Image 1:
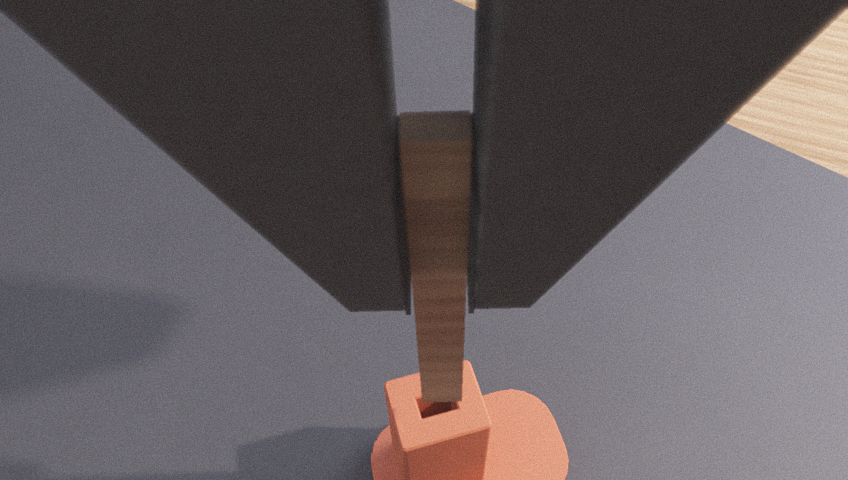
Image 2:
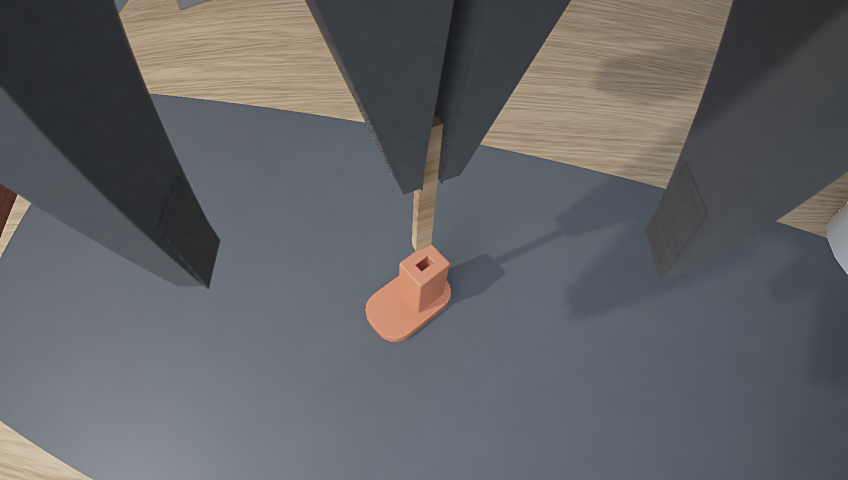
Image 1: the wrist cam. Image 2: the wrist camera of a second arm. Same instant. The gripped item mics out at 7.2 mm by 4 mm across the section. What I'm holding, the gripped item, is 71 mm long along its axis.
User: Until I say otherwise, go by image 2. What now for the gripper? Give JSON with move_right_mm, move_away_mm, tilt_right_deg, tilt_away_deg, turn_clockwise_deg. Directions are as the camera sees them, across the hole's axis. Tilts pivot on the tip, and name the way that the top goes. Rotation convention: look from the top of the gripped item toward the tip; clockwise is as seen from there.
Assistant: {"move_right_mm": 2.4, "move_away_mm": -2.2, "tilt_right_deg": 1, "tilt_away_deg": -2, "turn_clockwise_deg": -15}
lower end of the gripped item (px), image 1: (441,391)
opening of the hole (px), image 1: (436,403)
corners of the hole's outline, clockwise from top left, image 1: (415,398), (451,388), (458,408), (421,418)
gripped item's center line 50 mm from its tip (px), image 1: (438,238)
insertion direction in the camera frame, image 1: [0.02, 0.58, 0.81]
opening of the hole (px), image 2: (424,263)
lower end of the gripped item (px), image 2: (421,244)
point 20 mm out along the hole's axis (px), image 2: (427,240)
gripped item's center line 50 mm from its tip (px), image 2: (426,166)
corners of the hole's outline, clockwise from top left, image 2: (415,264), (427,255), (434,261), (421,271)
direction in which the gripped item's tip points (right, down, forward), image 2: [-0.04, 0.55, 0.84]
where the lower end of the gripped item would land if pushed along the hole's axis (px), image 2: (420,258)
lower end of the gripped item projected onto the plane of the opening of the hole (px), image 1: (441,418)
